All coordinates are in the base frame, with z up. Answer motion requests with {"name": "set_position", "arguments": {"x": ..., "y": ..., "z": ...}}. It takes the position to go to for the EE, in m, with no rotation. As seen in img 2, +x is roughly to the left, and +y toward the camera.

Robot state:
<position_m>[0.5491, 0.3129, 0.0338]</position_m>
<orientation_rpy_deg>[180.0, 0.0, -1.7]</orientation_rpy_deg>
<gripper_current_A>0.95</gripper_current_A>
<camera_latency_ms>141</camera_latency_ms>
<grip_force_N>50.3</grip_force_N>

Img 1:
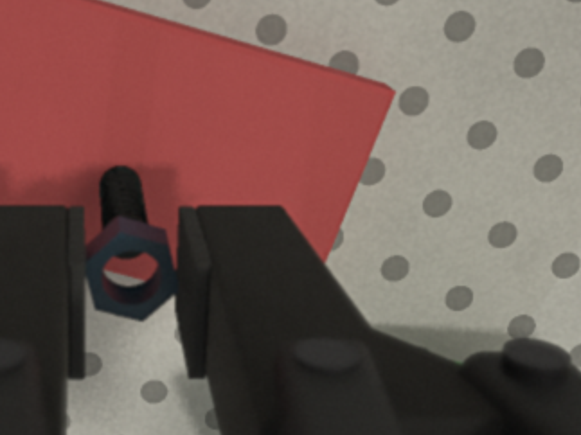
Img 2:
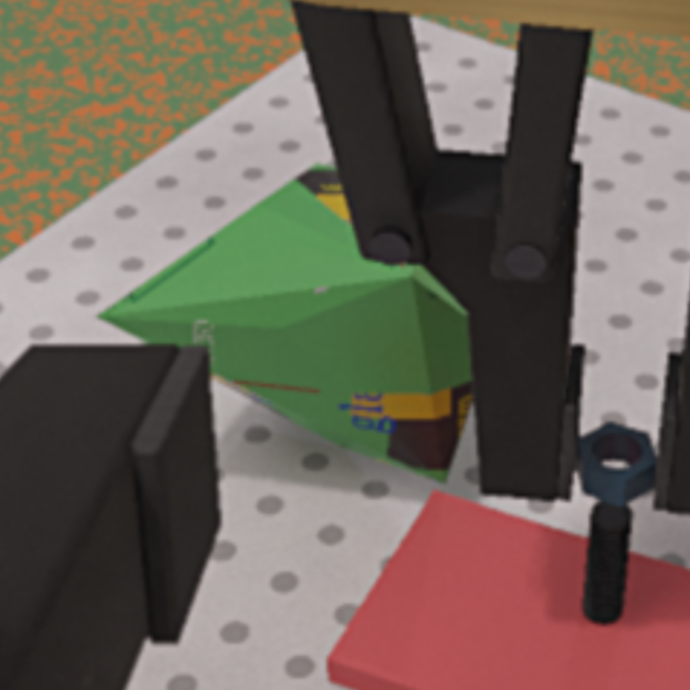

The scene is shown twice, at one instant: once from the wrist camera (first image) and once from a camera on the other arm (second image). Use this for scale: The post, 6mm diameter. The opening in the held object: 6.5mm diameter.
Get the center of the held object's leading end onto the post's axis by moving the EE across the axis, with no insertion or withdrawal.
{"name": "set_position", "arguments": {"x": 0.5491, "y": 0.3130, "z": 0.0338}}
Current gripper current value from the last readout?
0.95 A
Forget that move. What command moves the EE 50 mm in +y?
{"name": "set_position", "arguments": {"x": 0.5491, "y": 0.3629, "z": 0.0338}}
